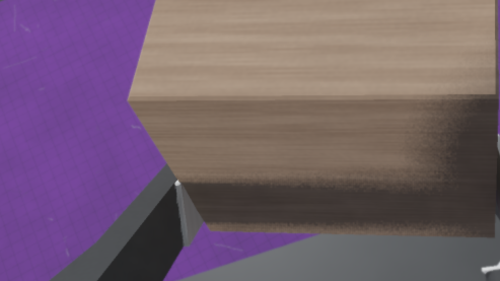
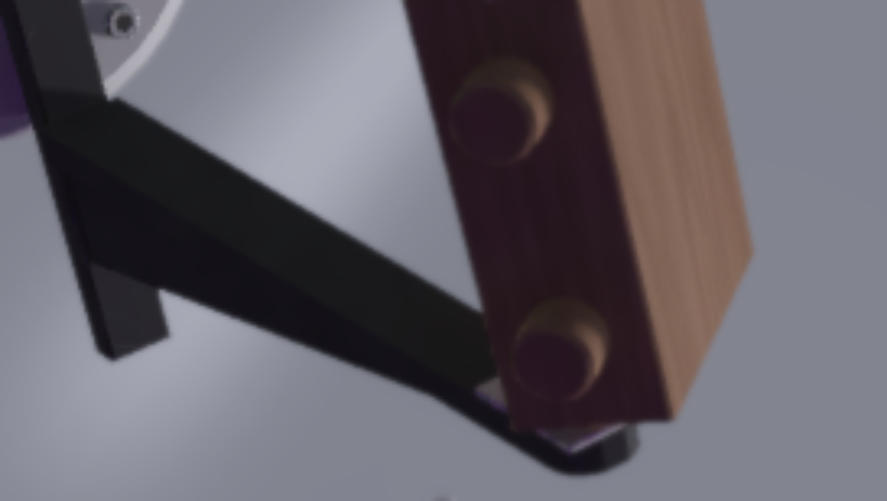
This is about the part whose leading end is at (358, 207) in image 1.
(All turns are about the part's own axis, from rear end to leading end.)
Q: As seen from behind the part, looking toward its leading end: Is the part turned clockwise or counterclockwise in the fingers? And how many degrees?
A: Clockwise, 4°

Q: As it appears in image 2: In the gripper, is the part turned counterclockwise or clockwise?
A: Counterclockwise
